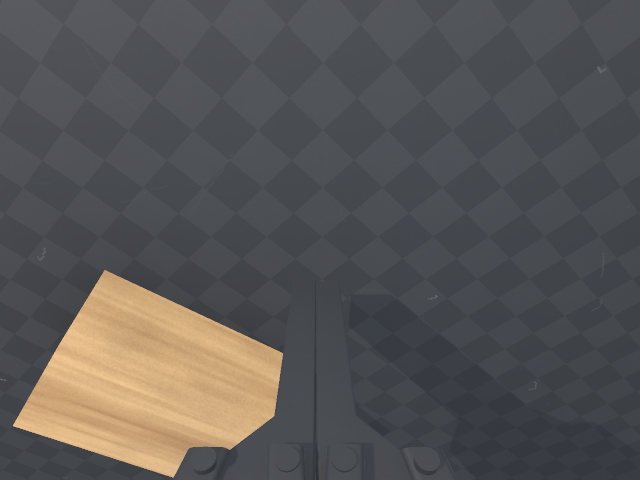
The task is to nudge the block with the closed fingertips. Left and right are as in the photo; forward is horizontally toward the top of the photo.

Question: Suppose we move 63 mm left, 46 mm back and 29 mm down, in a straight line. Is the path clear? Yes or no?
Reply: No
